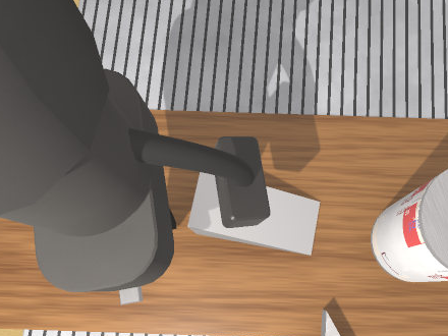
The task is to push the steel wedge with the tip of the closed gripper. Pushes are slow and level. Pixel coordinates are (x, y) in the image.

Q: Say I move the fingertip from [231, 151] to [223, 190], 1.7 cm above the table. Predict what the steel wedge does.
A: It slides, and turns counterclockwise by about 15° (seen from above).
